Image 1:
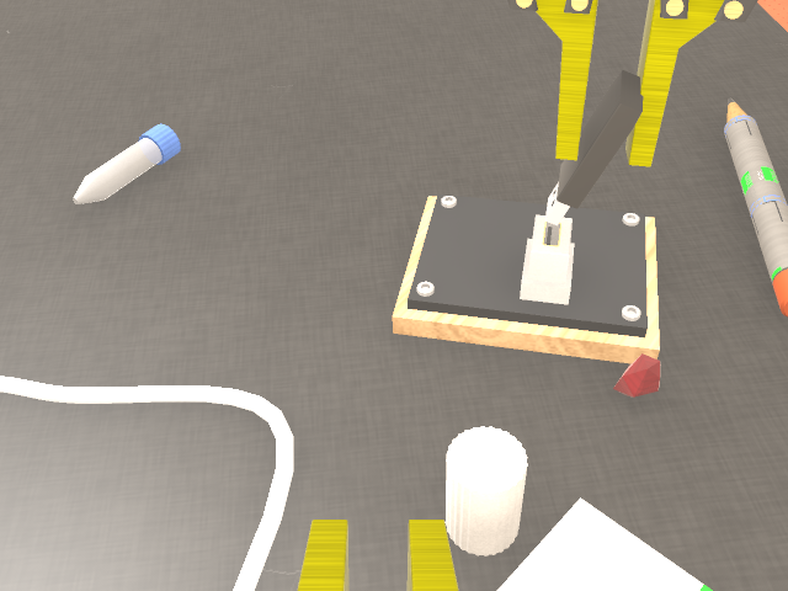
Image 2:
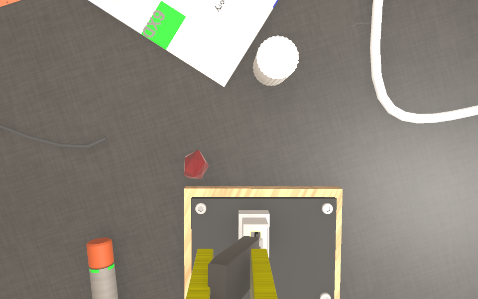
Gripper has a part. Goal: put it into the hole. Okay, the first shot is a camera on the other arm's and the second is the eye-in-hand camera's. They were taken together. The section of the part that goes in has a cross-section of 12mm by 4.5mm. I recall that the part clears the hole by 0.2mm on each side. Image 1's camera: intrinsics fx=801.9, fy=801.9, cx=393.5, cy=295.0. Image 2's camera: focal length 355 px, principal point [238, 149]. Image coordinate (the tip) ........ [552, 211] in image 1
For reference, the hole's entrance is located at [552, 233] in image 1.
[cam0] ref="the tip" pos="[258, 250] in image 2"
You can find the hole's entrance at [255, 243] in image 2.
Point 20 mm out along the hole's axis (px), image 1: [558, 185]

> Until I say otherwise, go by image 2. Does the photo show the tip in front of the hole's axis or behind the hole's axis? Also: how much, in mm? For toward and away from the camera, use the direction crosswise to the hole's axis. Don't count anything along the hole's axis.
Behind, 0.2 mm
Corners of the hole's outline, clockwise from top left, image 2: [250, 231], [260, 231], [260, 255], [250, 255]
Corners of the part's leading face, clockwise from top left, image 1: [548, 197], [560, 202], [557, 226], [544, 221]
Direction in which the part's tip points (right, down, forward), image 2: [0.33, 0.01, 0.95]
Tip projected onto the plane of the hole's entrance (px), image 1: [549, 233]
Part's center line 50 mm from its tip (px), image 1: [628, 95]

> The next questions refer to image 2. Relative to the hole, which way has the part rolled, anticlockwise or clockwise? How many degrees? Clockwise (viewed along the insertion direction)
0 deg

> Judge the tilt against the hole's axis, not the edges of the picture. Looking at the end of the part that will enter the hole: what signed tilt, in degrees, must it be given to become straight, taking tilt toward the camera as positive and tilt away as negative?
9°
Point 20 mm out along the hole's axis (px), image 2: [258, 258]

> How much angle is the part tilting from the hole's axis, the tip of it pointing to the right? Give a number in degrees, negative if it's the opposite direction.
+19

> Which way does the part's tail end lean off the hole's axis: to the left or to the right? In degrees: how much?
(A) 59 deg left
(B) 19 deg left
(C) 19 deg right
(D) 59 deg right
B
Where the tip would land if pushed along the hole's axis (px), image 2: [257, 243]
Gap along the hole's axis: 9.3 mm

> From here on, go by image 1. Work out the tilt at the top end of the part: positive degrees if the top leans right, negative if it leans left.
+20°

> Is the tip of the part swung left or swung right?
It's swung left.
